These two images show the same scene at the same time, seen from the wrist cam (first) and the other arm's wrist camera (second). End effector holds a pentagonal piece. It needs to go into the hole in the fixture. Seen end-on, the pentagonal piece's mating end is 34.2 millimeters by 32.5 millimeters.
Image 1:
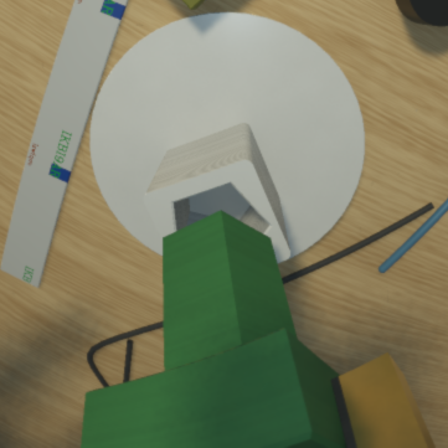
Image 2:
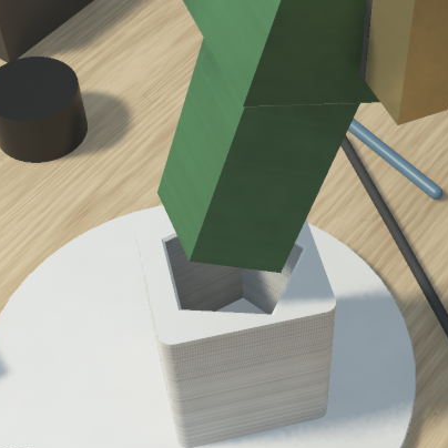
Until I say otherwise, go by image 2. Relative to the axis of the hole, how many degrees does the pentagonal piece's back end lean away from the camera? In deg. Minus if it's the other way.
4
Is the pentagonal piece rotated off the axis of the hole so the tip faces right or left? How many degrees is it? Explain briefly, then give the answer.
Tip at [229, 222]
50 mm back along its center line: [298, 46]
If it were straight, that would be at [219, 50]
The difference has a component of 80.0 px right
At about 5.2 px/mm, that's 80.0 / 5.2 = 15.4 mm
Its back end leans asin(15.4 / 50) = 18° that way, so its tip points left
Answer: left, 18°
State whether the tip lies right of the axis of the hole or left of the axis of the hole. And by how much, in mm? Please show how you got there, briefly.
Tip at [229, 222], hole at [232, 261]
Gap along the axis ≈ 14.3 mm
Pushed straight in, it lands at [232, 261]
Its miss has a component of 0.1 px right
Scale that way ≈ 4.1 px/mm
Offset = 0.1 / 4.1 = 0.0 mm
Answer: 0.0 mm
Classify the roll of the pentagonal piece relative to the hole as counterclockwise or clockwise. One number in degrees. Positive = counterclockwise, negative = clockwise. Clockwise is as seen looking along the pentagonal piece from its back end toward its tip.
9
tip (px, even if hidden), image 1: [215, 248]
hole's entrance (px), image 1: [217, 229]
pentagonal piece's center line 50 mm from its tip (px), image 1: [233, 380]
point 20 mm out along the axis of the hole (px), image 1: [214, 256]
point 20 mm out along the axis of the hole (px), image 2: [228, 206]
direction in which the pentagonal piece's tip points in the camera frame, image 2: [-0.31, 0.63, 0.71]
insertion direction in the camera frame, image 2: [-0.01, 0.59, 0.81]
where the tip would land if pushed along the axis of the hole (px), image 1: [217, 229]
